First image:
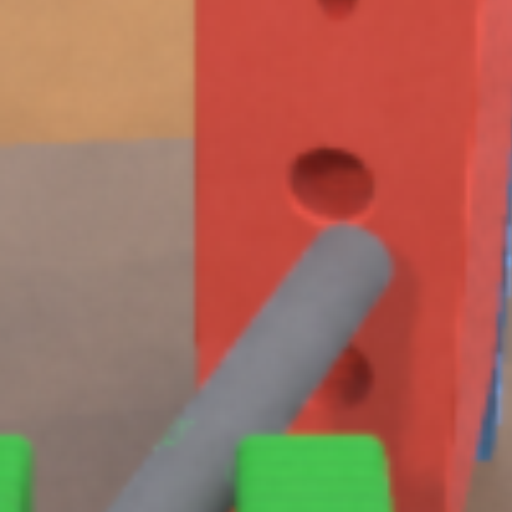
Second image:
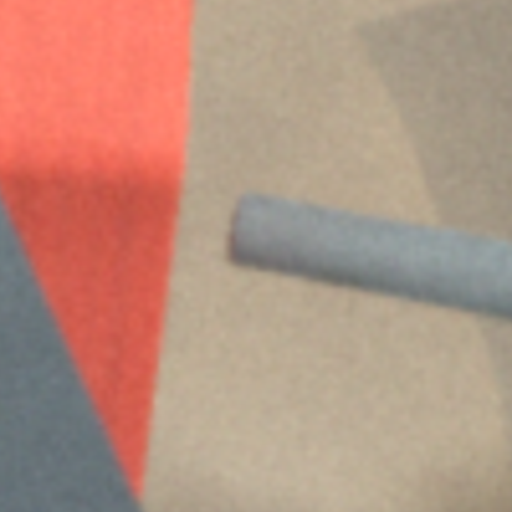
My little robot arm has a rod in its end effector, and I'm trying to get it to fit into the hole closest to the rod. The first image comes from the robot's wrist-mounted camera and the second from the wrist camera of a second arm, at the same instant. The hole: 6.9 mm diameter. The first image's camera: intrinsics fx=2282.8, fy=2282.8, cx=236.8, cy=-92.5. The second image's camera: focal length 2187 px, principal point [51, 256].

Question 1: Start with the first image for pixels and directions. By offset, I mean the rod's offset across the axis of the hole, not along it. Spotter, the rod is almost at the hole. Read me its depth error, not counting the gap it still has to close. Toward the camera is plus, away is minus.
-1.1 mm
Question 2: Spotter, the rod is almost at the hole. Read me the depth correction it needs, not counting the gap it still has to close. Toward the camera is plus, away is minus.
+1.1 mm
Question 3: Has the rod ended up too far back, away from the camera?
Yes
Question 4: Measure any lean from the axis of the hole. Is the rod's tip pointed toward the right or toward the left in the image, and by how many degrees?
Toward the right, 12°
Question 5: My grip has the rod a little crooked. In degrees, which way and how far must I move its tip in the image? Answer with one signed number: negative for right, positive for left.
12°
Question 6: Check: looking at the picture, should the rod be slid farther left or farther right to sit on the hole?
Farther left
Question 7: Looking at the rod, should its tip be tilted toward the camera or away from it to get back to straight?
toward
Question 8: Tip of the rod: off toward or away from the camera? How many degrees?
Away, 2°
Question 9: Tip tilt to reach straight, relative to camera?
2° toward the camera.
